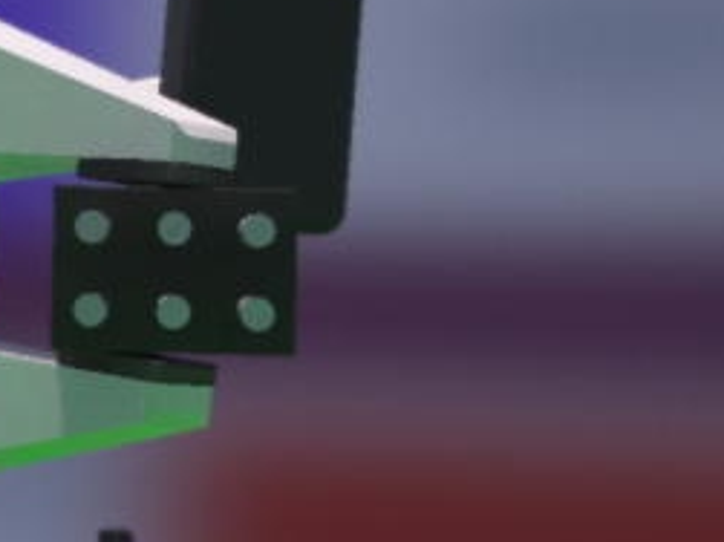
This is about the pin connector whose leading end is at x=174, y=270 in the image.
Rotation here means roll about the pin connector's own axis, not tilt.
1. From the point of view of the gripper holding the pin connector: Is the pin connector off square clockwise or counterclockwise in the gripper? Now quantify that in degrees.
clockwise, 5°
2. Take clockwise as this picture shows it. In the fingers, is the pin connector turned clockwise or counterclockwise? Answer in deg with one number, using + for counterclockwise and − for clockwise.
5
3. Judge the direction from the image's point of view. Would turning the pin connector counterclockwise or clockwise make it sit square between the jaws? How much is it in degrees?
clockwise, 5°
